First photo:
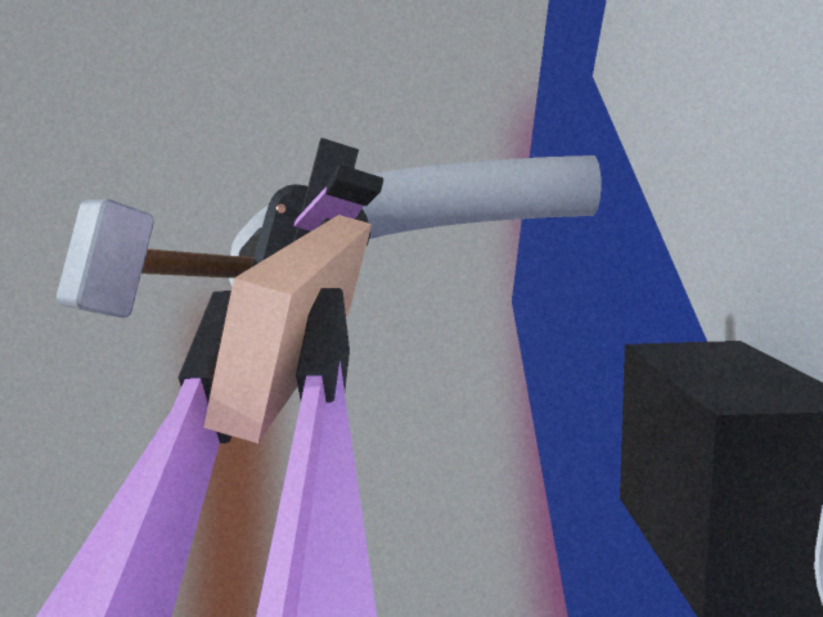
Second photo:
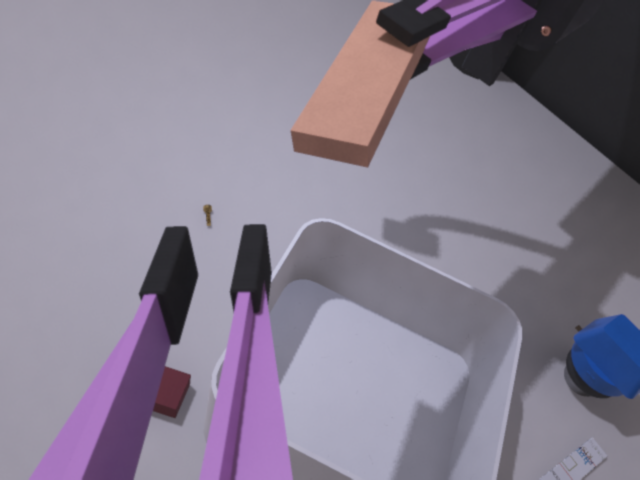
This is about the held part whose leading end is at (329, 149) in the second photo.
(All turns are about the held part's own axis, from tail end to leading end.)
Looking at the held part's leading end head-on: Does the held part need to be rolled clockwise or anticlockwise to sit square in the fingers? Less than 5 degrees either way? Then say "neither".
Clockwise
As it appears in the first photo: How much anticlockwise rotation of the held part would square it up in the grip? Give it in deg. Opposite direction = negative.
17
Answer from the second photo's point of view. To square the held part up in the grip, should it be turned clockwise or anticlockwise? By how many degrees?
17 degrees clockwise
